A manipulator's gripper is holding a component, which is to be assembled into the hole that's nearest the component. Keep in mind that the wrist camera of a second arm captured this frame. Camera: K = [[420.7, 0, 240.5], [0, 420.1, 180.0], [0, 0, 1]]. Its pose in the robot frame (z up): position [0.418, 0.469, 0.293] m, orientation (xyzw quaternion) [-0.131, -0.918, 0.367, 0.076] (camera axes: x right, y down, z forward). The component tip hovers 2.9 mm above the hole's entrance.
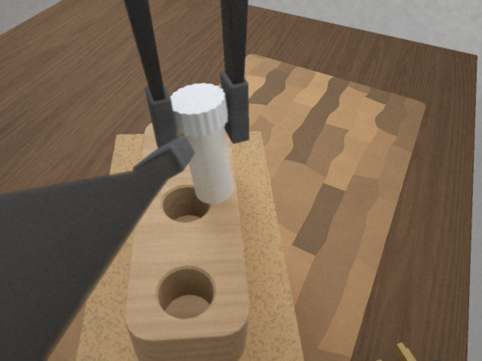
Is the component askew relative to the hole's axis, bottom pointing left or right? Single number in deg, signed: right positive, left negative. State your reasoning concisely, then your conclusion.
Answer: Bottom at [214, 191]
50 mm back along its center line: [196, 100]
If it were straight, that would be at [214, 103]
The difference has a component of 17.5 px left
At about 2.59 px/mm, that's 17.5 / 2.59 = 6.8 mm
Its top leans asin(6.8 / 50) = 8° that way, so its bottom points right
So: 8
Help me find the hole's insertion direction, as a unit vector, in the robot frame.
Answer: [0.00, 0.00, -1.00]
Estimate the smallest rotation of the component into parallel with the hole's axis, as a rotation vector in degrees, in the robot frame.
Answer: [-5, -7, 0]
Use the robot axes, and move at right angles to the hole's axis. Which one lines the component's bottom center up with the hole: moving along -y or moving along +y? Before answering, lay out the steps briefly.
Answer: Move right ≈ -13.5 mm, along [-0.98, 0.20, 0.00]
Move farther from the camera ≈ -3.9 mm, along [-0.20, -0.98, 0.00]
y: -13.5 × 0.2 + -3.9 × -0.98 = 1.1 mm
So: +y
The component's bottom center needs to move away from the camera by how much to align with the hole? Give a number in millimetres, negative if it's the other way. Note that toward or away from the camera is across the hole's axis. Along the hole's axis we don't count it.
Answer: -3.9
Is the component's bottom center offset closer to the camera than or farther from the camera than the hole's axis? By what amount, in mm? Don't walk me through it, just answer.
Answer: farther, 3.9 mm
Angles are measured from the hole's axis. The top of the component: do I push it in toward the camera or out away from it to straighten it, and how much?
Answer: In toward the camera, 4 degrees
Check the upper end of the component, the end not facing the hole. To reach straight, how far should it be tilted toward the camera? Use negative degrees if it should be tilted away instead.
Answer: 4°
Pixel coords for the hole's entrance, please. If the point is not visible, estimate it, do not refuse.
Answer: [186, 202]
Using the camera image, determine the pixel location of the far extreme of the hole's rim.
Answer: [186, 185]
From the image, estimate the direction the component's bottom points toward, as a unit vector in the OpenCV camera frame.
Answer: [0.10, 0.73, 0.68]
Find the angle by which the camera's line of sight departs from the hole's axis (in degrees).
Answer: 41 deg
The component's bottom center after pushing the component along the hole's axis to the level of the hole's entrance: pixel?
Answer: [214, 195]
